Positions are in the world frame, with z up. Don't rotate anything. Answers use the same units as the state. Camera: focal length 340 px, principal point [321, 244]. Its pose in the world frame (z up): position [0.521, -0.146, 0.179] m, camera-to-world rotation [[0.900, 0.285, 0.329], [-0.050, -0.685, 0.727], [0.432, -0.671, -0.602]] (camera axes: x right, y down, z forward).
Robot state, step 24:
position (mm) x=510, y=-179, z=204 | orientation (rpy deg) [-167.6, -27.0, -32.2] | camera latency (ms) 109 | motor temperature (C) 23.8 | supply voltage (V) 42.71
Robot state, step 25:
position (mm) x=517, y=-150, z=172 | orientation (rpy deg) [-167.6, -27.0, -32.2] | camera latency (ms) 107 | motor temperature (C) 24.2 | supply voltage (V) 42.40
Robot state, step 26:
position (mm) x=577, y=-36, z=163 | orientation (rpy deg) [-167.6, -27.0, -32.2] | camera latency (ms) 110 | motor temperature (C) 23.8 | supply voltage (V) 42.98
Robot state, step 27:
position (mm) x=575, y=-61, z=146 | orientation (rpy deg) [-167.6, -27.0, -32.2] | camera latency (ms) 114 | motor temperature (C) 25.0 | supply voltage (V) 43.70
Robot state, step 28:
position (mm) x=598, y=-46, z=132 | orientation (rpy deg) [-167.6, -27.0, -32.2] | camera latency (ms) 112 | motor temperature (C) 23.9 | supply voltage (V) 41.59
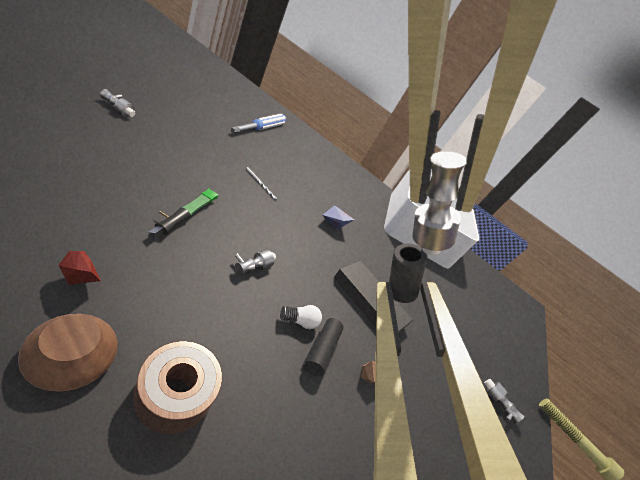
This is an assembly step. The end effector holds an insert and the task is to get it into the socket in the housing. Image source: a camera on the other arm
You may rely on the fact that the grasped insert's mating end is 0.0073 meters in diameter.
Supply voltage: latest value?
41.59 V
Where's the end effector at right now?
x=598, y=-46, z=132
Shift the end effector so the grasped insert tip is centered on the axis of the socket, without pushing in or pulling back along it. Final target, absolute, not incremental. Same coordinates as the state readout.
x=590, y=-48, z=128
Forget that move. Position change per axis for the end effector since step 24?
x=88, y=133, z=-72
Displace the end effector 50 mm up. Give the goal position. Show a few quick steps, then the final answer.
Now at x=598, y=-46, z=132
Move by x=0, y=0, z=50
x: 598 + 0 = 598
y: -46 + 0 = -46
z: 132 + 50 = 182
Answer: x=598, y=-46, z=182
